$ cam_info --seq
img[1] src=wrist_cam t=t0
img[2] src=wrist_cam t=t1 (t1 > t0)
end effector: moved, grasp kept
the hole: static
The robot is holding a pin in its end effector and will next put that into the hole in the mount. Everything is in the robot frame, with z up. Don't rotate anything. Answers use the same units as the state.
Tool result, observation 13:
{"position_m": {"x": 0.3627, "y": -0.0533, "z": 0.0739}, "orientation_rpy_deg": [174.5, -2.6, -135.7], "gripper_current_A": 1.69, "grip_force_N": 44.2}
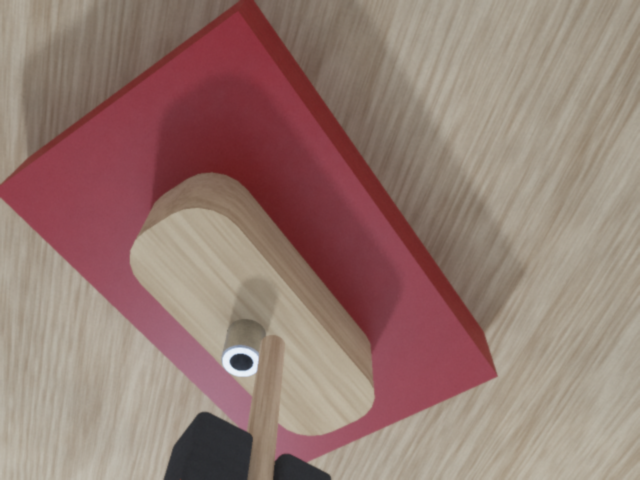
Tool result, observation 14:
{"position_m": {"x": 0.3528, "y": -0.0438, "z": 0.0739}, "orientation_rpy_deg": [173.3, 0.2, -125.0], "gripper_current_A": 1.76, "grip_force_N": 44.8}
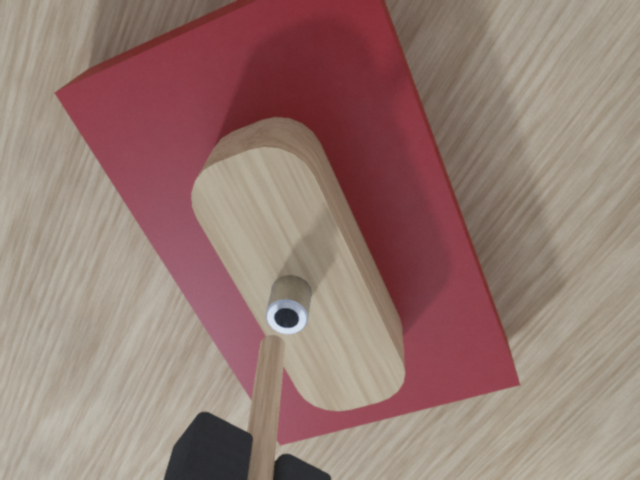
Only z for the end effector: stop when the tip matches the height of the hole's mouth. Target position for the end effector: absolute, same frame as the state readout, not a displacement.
{"x": 0.3528, "y": -0.0438, "z": 0.0695}
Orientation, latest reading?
[173.3, 0.2, -125.0]
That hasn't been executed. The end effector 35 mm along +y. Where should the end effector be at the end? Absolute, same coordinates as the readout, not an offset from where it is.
{"x": 0.3528, "y": -0.0088, "z": 0.0739}
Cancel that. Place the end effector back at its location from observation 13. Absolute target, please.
{"x": 0.3627, "y": -0.0533, "z": 0.0739}
